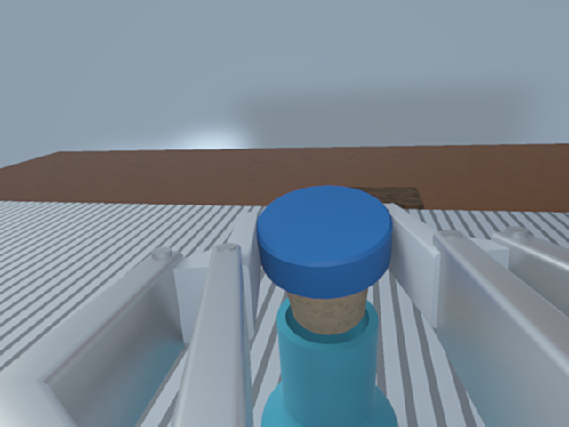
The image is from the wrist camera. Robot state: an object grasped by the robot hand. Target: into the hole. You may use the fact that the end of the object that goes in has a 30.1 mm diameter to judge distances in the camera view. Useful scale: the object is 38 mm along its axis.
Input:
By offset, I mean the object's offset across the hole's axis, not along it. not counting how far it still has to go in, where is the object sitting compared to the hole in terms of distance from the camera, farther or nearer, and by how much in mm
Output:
nearer, 1 mm
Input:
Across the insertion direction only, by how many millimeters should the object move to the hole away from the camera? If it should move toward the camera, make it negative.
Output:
+1 mm
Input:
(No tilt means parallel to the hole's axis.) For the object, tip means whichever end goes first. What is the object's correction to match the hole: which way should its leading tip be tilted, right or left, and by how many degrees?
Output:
Left, 2 degrees
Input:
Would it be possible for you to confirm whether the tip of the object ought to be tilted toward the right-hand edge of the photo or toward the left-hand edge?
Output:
It ought to be tilted toward the left-hand edge.
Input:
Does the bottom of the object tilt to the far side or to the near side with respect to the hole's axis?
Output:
Far side
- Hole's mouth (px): (326, 314)
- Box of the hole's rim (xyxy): [285, 290, 368, 344]
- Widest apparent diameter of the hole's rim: 84 px
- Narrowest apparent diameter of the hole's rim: 53 px
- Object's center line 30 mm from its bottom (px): (323, 239)
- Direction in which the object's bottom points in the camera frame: [0.12, 0.84, 0.54]
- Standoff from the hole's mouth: 6 mm
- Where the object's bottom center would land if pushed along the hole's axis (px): (328, 316)
